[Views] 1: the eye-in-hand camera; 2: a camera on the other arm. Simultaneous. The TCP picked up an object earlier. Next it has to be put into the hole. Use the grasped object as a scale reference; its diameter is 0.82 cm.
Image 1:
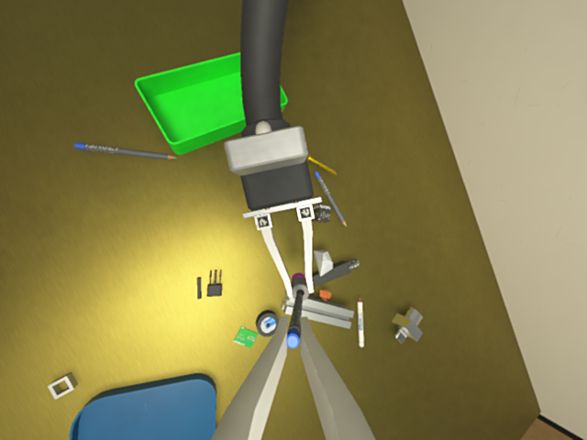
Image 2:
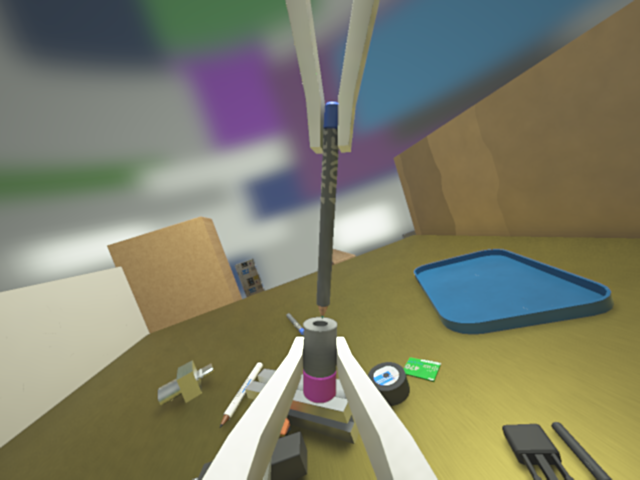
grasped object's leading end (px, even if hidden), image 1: (299, 295)
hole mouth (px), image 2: (320, 323)
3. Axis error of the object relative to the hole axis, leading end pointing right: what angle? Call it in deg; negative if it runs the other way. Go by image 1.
+3
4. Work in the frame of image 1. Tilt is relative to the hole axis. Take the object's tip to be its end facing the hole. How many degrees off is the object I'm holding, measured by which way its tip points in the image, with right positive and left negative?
3°
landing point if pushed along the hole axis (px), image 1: (299, 294)
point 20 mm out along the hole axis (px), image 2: (320, 290)
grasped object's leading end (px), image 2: (322, 318)
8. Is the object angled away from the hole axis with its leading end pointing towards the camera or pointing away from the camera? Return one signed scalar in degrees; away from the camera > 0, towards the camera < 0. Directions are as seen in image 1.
+13
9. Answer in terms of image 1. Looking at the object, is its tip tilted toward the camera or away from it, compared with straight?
away
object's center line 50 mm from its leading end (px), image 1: (297, 307)
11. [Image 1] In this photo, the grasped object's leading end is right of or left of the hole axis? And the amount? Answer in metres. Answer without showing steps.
left, 0.0012 m
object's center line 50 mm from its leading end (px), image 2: (326, 239)
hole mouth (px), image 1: (300, 293)
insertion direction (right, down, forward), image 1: [-0.02, -0.08, 1.00]
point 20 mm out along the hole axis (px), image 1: (301, 301)
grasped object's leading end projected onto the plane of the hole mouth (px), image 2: (322, 322)
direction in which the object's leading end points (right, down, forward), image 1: [0.06, 0.13, 0.99]
